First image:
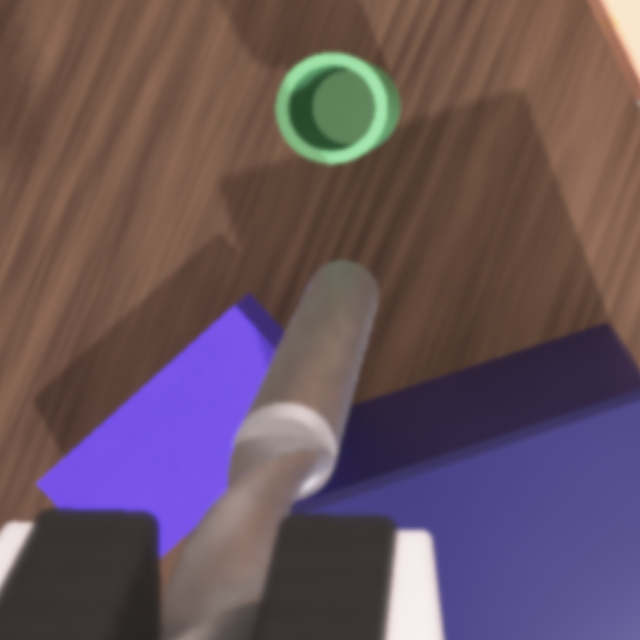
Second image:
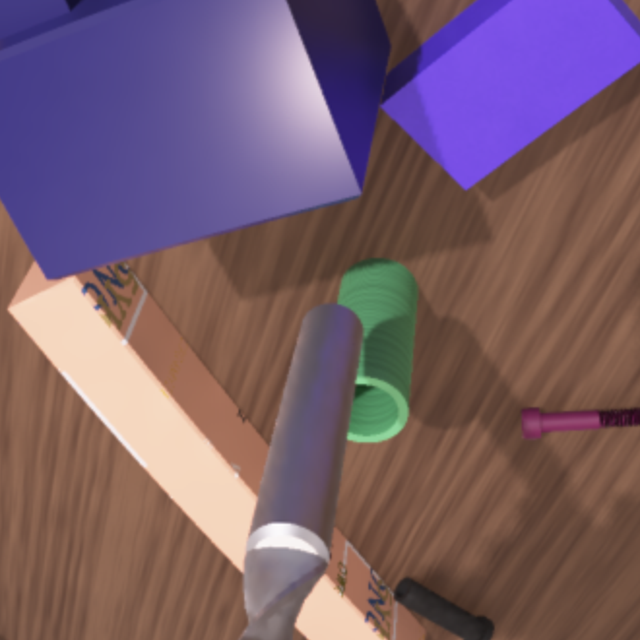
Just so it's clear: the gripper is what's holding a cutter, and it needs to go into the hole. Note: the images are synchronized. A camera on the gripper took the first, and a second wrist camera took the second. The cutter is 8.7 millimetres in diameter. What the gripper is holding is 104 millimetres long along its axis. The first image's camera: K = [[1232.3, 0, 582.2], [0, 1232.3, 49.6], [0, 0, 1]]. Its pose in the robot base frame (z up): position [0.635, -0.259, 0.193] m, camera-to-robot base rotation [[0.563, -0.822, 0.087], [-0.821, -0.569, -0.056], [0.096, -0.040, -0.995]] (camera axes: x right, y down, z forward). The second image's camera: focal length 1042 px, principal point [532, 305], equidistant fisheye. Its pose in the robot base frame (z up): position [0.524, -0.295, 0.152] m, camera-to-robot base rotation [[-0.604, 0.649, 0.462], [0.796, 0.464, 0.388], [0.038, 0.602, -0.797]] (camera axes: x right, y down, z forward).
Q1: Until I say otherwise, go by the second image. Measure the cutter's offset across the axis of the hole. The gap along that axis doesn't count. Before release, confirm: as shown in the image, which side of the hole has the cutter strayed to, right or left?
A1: Left
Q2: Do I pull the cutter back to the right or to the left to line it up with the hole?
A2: right
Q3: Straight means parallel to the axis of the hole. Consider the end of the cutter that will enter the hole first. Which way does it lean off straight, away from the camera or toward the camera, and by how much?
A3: Away from the camera, 8°
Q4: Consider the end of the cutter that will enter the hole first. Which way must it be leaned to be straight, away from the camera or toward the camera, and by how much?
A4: Toward the camera, 8°
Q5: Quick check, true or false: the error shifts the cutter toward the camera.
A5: True
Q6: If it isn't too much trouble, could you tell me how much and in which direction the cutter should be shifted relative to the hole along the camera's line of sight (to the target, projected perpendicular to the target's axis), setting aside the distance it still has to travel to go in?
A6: 21.7 mm away from the camera
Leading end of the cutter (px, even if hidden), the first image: [343, 293]
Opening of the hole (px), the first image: [331, 108]
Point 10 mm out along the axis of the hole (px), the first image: [323, 108]
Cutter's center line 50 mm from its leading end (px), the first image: [276, 474]
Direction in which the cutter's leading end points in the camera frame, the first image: [-0.08, -0.10, 0.99]
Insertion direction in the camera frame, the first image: [-0.10, 0.04, 0.99]
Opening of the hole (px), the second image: [363, 410]
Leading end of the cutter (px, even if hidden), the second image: [333, 327]
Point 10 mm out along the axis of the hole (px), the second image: [358, 455]
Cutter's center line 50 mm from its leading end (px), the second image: [281, 583]
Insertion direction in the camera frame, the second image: [-0.04, -0.60, 0.80]
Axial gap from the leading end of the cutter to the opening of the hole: 7.6 mm
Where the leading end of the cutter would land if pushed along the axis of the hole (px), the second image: [339, 295]
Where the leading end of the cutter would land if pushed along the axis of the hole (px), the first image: [349, 284]
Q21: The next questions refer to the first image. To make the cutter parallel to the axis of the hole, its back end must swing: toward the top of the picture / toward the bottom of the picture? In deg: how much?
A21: Up, 8°
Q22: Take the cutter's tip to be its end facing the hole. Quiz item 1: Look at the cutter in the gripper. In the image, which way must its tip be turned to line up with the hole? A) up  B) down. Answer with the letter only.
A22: B
